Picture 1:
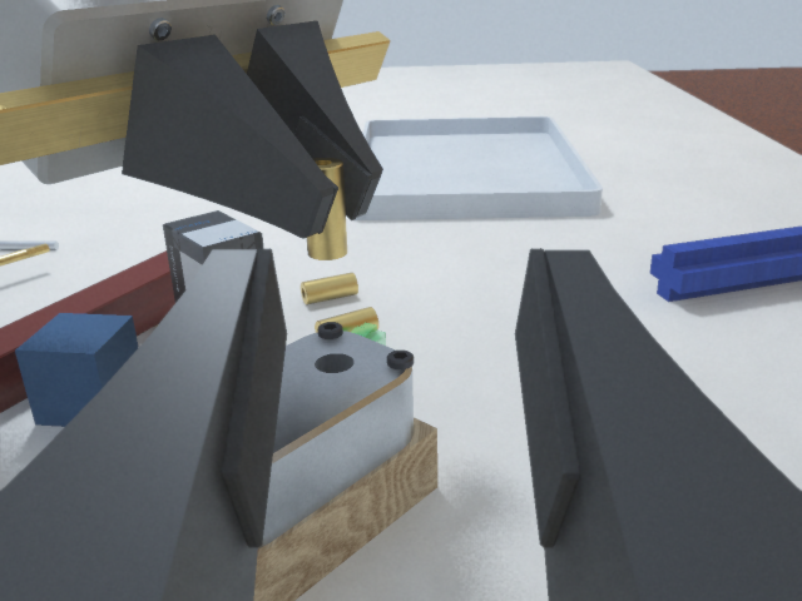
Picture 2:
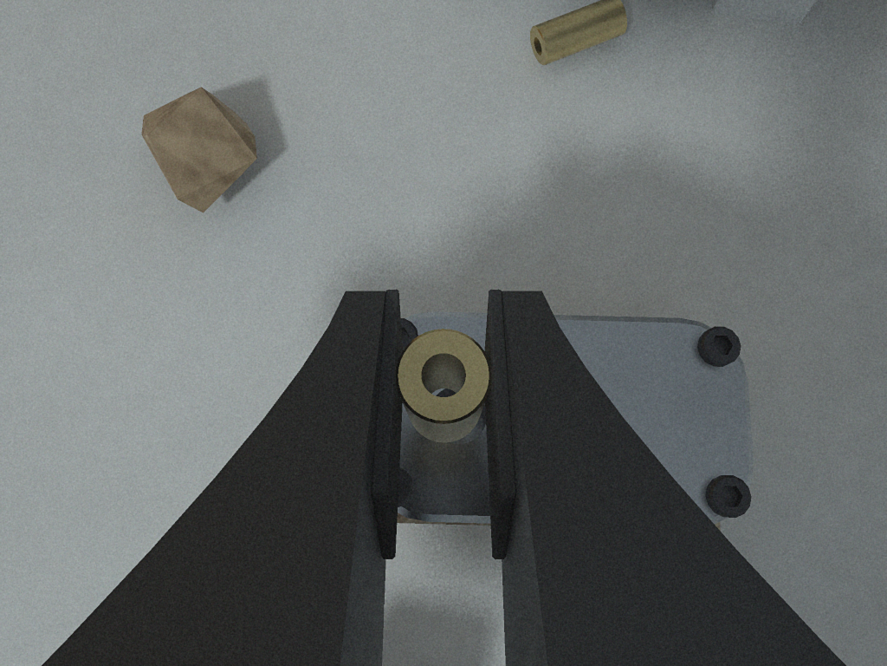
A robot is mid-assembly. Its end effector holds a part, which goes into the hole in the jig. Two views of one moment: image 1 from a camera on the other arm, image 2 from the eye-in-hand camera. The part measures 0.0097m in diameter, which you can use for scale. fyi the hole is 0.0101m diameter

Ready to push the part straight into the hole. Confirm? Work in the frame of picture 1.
No. Move the part 3.2 mm to the near side. Then slide it straight in.

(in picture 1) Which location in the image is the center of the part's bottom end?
(327, 252)

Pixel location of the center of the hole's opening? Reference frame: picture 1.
(334, 363)

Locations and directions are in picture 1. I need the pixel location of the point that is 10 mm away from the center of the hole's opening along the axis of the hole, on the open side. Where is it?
(331, 328)

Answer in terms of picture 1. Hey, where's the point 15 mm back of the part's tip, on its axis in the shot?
(324, 193)

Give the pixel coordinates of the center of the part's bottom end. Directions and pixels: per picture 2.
(444, 405)

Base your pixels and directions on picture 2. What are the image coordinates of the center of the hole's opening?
(458, 414)

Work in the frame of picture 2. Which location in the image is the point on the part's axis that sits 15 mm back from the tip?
(443, 386)

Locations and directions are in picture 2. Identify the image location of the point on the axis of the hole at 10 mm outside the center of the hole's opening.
(459, 407)

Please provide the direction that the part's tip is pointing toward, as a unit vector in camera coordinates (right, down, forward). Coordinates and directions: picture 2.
[0.00, 0.23, 0.97]

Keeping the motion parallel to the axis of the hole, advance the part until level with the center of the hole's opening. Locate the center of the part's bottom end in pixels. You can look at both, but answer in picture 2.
(444, 426)

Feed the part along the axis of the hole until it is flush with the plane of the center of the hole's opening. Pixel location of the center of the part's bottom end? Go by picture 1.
(335, 356)

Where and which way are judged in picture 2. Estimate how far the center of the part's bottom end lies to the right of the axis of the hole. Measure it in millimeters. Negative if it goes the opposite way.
-2.4

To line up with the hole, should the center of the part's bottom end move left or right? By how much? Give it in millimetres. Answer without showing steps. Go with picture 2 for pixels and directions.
2.4 mm right
